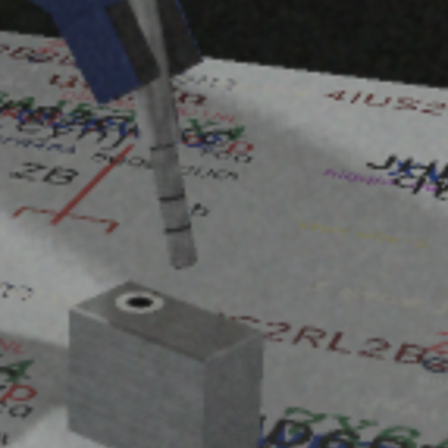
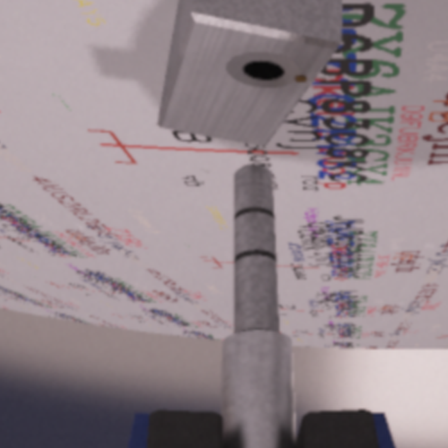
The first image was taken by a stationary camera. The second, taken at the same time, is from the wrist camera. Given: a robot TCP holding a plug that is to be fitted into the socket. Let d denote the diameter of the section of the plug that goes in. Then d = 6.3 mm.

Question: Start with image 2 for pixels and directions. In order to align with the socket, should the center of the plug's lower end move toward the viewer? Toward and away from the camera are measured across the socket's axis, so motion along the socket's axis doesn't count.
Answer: Yes

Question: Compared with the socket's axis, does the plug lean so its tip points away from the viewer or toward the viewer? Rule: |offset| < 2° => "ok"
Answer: Away

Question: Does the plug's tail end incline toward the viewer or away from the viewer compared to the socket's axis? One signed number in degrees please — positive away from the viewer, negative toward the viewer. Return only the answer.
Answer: -17

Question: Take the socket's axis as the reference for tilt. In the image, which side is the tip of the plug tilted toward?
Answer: Left
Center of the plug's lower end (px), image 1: (184, 266)
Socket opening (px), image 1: (139, 302)
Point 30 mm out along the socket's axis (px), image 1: (142, 187)
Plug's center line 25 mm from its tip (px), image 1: (165, 163)
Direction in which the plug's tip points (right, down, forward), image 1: [0.19, 0.96, 0.21]
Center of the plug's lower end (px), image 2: (253, 171)
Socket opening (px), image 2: (263, 70)
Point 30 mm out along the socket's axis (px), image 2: (244, 261)
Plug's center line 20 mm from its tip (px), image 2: (255, 280)
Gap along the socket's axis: 12.4 mm
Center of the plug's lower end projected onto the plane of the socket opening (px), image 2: (259, 103)
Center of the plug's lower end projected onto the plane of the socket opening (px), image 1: (183, 313)

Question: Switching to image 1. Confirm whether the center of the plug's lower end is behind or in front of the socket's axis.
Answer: In front

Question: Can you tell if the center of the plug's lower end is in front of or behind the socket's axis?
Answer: In front

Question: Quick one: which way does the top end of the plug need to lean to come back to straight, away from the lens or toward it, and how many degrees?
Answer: Toward the lens, 13°

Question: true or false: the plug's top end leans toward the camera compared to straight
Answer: false
